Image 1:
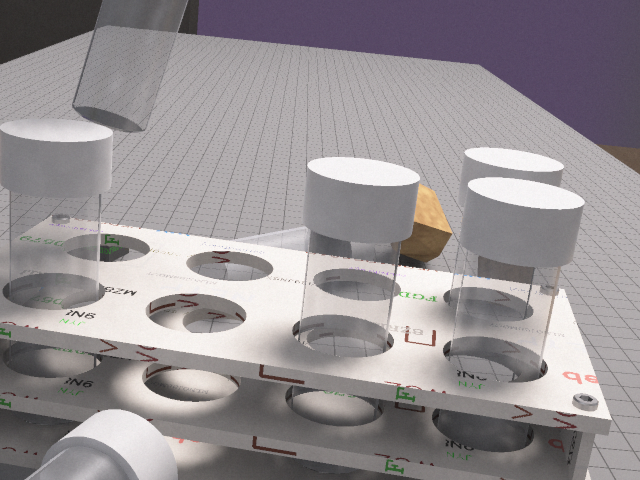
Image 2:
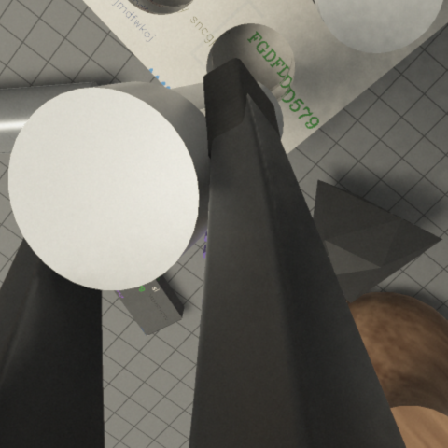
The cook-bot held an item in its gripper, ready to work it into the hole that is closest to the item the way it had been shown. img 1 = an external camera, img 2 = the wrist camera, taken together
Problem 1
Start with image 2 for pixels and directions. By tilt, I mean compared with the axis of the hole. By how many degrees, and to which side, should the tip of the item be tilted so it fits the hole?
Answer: 12° to the left
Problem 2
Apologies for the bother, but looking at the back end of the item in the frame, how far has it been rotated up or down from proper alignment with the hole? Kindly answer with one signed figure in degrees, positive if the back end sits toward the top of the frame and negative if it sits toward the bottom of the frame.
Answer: +9°
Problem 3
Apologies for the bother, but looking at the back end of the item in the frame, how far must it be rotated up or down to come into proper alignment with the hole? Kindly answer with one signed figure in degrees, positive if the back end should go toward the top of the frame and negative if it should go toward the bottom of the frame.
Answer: -9°
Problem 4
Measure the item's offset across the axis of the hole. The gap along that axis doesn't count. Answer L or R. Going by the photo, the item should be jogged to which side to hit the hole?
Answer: R
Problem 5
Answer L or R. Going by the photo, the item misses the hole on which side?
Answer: L
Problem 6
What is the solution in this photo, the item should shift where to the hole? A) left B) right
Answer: B
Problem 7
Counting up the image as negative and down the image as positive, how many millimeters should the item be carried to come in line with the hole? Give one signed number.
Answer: -6 mm
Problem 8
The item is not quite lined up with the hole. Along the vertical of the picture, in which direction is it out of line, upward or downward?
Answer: Downward
